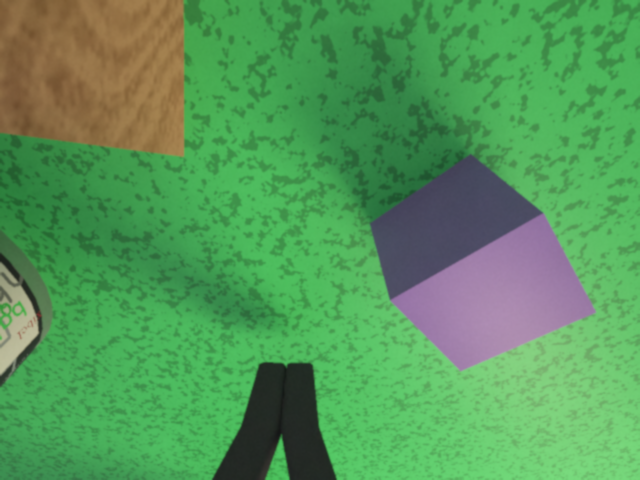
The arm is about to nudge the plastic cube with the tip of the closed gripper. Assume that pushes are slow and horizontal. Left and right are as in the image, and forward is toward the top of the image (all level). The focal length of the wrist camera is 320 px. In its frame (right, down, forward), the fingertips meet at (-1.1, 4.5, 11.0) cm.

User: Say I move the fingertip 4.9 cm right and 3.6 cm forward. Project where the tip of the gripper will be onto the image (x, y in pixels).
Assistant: (454, 294)

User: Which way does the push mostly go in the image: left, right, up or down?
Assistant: right

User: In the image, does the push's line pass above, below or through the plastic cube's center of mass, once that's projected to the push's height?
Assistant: Below it

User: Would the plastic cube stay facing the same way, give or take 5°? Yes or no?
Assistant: No
